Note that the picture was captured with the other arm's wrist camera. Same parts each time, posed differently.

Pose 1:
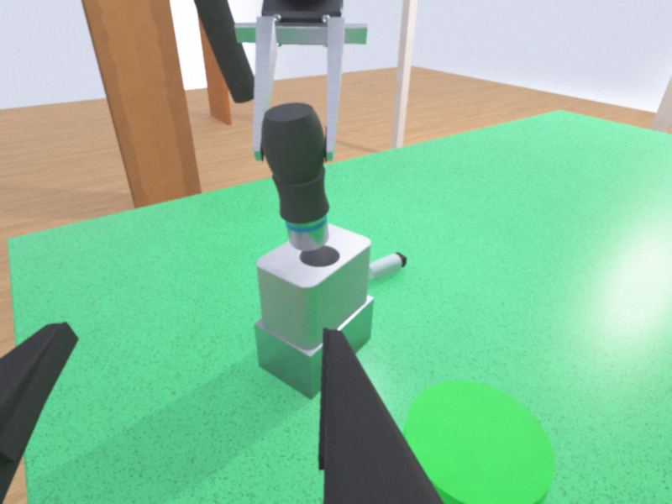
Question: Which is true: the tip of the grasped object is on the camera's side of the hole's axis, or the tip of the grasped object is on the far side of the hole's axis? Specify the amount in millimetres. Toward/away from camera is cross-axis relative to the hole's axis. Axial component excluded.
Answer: camera's side, 1.5 mm

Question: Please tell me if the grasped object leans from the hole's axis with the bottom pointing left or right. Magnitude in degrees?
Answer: right, 6°

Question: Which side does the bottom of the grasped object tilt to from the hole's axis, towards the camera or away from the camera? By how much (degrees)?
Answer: away, 7°
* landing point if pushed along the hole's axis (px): (309, 256)

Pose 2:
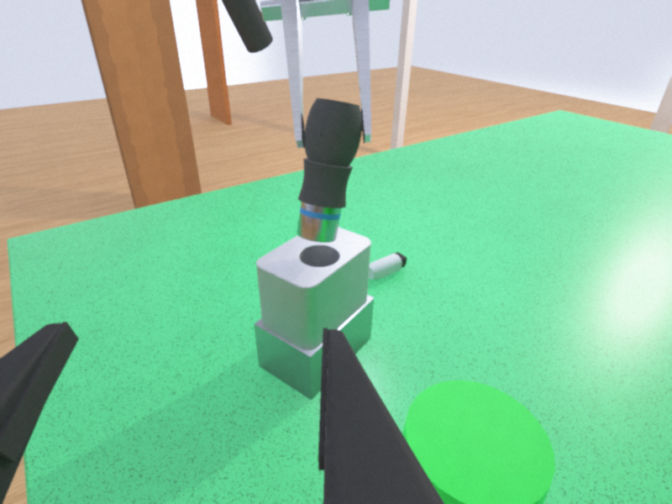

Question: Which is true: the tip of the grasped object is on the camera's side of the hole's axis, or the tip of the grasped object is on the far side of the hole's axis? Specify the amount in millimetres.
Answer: far side, 0.2 mm

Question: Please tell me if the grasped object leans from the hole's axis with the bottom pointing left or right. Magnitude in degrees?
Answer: left, 9°

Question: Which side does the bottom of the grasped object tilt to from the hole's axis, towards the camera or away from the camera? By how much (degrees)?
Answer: towards, 15°
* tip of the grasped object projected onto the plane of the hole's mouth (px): (316, 255)

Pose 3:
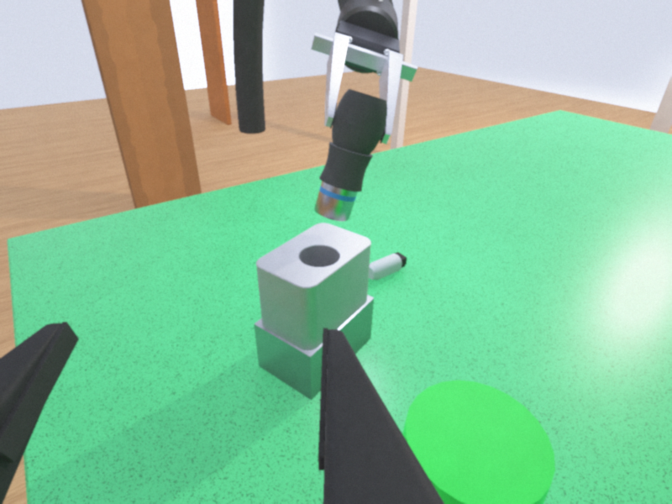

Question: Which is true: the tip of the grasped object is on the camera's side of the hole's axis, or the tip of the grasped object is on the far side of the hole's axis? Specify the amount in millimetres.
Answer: far side, 32.9 mm

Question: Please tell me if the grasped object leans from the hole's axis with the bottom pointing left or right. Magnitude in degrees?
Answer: left, 16°

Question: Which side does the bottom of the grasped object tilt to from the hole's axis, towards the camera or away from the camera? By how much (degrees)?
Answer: towards, 11°
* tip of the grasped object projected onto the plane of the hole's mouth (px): (331, 231)

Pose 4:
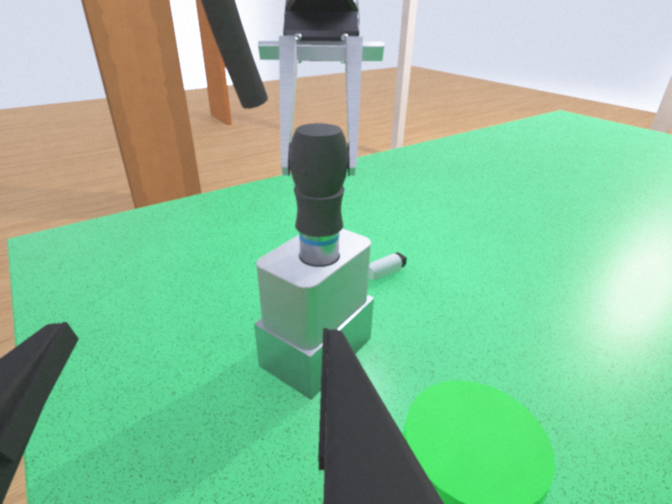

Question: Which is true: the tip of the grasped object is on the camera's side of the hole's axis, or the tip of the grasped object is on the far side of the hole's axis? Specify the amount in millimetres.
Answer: 0.0 mm

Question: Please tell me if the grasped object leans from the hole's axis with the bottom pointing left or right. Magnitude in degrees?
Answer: 0°

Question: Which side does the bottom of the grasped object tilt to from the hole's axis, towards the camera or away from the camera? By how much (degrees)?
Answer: 0°
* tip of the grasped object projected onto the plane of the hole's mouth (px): (319, 255)

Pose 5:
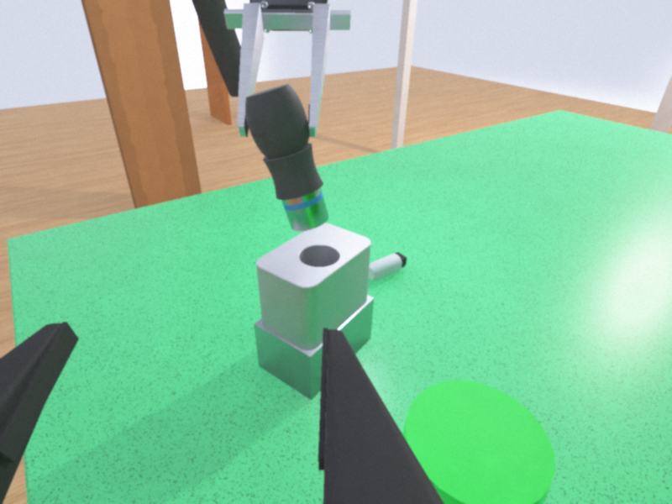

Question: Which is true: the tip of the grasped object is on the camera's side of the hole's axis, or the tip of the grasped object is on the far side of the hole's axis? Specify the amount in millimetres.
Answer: far side, 5.9 mm

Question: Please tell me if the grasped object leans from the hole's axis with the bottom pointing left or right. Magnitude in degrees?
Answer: right, 16°

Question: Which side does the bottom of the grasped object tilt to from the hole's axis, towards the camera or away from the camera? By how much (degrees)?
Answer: towards, 7°
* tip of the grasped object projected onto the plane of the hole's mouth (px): (310, 250)

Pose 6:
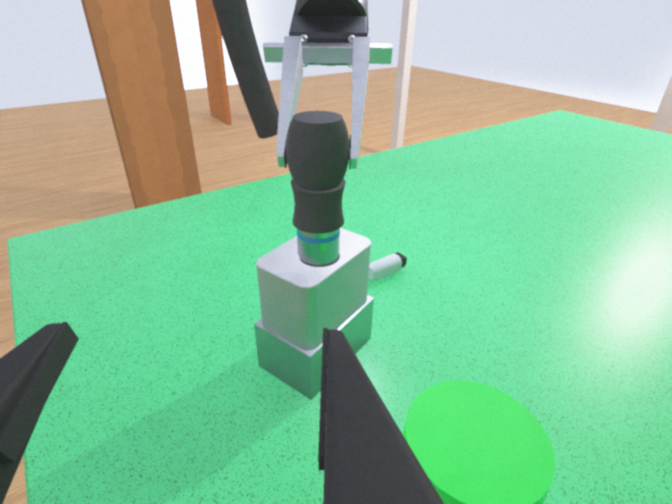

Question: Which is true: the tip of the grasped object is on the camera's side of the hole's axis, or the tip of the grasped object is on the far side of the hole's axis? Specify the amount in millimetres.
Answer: camera's side, 15.0 mm

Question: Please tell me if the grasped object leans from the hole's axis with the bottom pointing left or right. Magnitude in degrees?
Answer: 0°

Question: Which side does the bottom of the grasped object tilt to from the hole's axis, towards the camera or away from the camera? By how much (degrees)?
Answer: 0°
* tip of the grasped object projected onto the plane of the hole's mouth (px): (318, 268)

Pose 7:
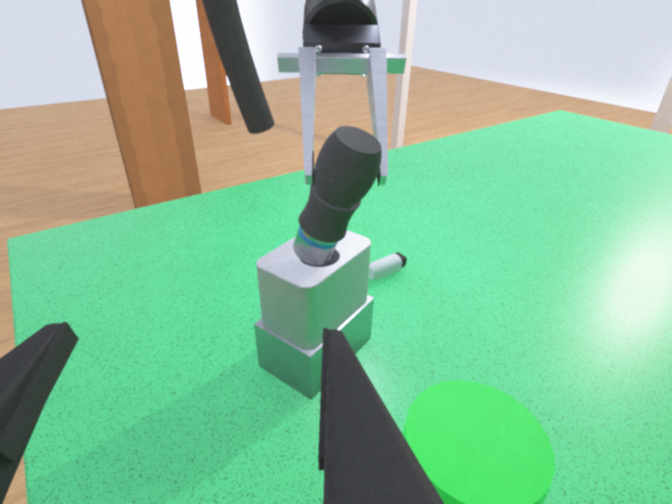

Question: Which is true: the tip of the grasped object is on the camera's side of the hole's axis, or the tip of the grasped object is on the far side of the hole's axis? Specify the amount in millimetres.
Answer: camera's side, 4.3 mm

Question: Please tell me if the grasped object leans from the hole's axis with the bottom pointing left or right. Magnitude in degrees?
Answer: left, 18°

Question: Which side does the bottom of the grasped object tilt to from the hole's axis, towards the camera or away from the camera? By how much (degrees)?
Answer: away, 12°
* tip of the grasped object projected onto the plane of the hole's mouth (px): (311, 259)
